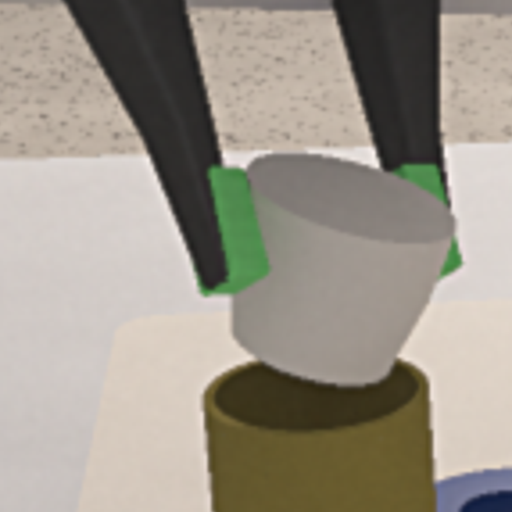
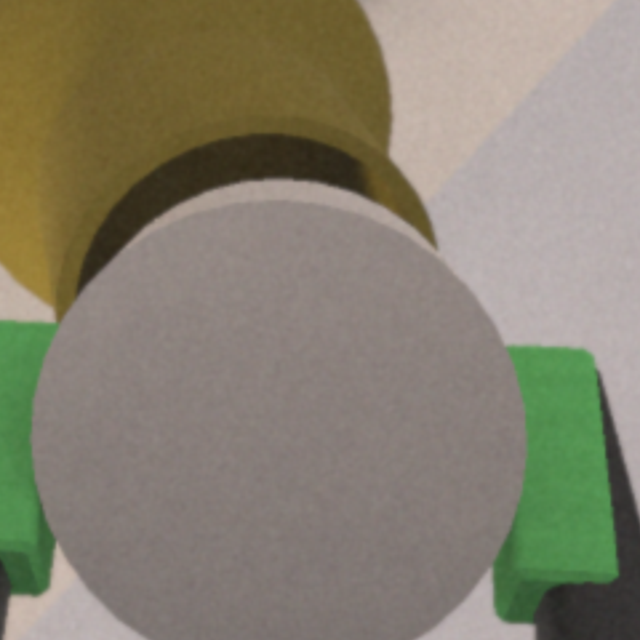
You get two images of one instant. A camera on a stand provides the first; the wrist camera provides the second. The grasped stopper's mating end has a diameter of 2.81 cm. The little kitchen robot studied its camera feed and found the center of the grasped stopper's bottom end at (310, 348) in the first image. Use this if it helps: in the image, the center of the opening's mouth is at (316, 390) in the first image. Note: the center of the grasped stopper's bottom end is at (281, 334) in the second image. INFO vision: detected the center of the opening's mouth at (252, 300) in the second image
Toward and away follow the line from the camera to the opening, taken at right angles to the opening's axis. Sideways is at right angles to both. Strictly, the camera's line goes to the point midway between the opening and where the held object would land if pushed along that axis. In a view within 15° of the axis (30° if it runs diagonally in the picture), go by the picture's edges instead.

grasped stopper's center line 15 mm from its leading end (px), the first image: (337, 249)
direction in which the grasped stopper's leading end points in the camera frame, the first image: [-0.28, 0.87, 0.41]
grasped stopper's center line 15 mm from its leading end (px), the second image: (278, 400)
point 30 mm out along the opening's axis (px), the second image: (353, 525)
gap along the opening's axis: 6.8 mm
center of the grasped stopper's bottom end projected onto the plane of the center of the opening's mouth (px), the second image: (262, 294)
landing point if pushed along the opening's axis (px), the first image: (313, 393)
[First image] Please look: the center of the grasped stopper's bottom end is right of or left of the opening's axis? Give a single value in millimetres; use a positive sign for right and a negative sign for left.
-0.4
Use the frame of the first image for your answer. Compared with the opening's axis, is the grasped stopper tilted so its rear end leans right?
yes
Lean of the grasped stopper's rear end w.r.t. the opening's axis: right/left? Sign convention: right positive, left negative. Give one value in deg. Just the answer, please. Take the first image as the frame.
18
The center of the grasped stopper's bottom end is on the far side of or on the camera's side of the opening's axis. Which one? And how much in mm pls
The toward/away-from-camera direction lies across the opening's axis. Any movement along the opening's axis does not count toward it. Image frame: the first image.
camera's side, 0.8 mm
